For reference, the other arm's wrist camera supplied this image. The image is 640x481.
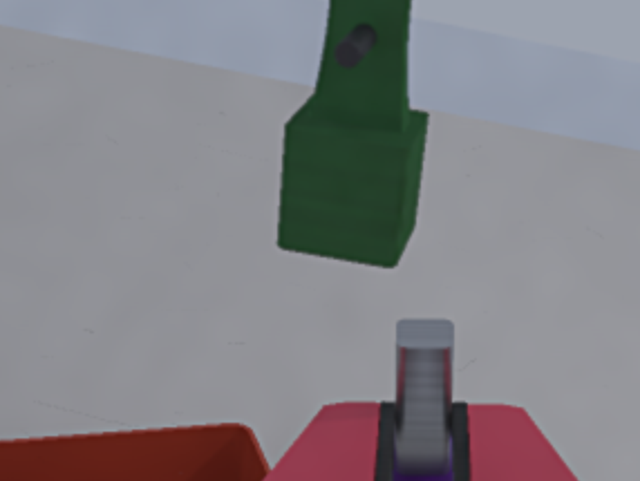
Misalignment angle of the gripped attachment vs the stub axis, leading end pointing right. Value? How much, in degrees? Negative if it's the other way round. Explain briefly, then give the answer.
Leading end at (348, 237)
20 mm back along its center line: (365, 53)
If it were straight, that would be at (344, 54)
The difference has a component of 21.1 px right
At about 10.11 px/mm, that's 21.1 / 10.11 = 2.1 mm
Its rear end leans asin(2.1 / 20) = 6° that way, so its leading end points left
Answer: -6

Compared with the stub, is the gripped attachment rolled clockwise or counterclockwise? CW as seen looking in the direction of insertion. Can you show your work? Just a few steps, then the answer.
Across its leading end, its midline runs from (290, 227) to (406, 247)
Matched to the stub, that would run from (288, 230) to (407, 244)
So it's rolled about 9° clockwise
Answer: Clockwise

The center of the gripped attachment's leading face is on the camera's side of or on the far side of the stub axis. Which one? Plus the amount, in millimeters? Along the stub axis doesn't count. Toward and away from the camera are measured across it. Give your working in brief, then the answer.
Leading end at (348, 237), stub at (425, 332)
Gap along the axis ≈ 17.7 mm
Pushed straight on, it lands at (351, 377)
Its miss has a component of 44.0 px towards the camera
Scale that way ≈ 4.33 px/mm
Offset = 44.0 / 4.33 = 10.2 mm
Answer: Camera's side, 10.2 mm

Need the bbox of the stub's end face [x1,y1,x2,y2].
[395, 318, 454, 348]

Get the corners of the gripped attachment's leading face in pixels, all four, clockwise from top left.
(305, 206), (416, 226), (395, 271), (274, 249)

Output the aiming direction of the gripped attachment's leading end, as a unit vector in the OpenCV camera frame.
[-0.13, 0.88, 0.46]

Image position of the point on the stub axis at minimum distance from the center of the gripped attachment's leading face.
(427, 199)
